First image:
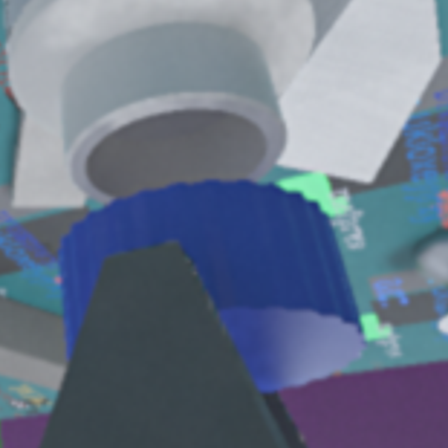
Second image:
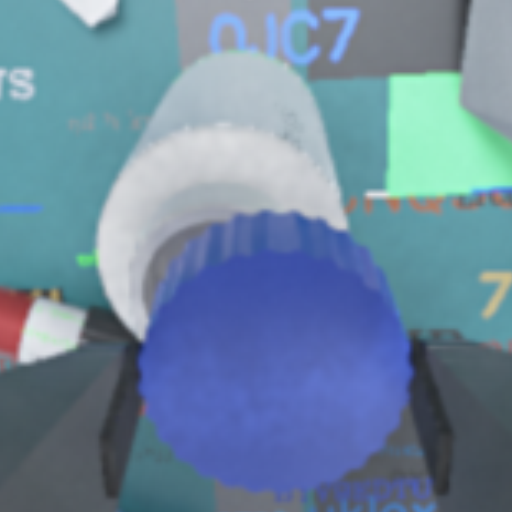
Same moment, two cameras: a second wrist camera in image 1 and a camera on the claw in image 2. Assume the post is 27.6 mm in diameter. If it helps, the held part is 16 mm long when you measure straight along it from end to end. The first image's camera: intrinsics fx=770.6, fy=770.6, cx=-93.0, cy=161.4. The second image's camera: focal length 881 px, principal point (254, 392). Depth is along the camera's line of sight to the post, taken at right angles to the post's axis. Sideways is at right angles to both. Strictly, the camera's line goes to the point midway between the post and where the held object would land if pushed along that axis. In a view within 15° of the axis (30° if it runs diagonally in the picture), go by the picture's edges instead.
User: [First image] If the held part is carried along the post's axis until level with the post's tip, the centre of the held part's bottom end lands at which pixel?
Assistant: (178, 191)
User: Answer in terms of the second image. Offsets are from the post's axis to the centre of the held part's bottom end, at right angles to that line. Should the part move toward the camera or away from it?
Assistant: toward
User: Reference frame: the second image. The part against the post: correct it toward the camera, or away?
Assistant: toward the camera
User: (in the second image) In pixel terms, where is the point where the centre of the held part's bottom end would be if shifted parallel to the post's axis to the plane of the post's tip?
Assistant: (273, 305)
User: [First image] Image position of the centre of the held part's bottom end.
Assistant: (188, 245)
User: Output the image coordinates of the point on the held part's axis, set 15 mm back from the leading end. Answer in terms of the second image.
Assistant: (274, 378)
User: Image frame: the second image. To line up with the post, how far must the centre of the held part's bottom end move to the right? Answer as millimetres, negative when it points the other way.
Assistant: -8.2
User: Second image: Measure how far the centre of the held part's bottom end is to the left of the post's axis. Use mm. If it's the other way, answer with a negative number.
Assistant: -8.2
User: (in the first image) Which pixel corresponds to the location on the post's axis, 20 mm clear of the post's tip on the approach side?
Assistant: (201, 305)
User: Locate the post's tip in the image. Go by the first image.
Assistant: (173, 160)
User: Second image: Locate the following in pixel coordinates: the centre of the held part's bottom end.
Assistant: (273, 328)
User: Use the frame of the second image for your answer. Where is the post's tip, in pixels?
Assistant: (218, 295)
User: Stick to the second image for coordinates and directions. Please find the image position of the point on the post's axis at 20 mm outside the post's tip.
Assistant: (210, 355)
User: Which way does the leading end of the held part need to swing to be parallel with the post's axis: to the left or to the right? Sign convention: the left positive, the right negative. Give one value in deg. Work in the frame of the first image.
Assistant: 0
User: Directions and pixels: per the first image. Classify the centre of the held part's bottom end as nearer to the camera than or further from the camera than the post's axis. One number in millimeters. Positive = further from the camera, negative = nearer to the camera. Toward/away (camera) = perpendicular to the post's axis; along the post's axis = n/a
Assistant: 8.2
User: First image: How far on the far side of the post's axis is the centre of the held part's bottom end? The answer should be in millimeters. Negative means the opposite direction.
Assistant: 8.2
